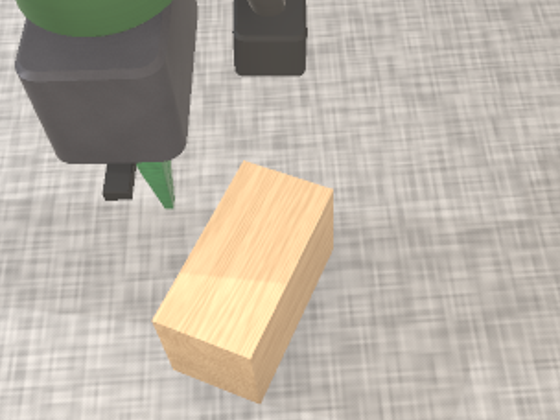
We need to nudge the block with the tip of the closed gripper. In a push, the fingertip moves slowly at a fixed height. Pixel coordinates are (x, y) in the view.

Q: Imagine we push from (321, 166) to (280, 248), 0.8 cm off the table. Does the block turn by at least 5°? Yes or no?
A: No
